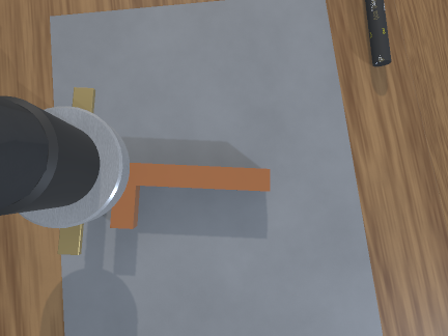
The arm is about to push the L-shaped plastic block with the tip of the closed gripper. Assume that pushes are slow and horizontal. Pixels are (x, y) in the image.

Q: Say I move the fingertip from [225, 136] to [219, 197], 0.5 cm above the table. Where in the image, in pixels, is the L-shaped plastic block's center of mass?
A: [178, 183]

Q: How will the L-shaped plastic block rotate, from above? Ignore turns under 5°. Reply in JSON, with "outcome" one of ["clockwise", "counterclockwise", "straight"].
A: {"outcome": "clockwise"}
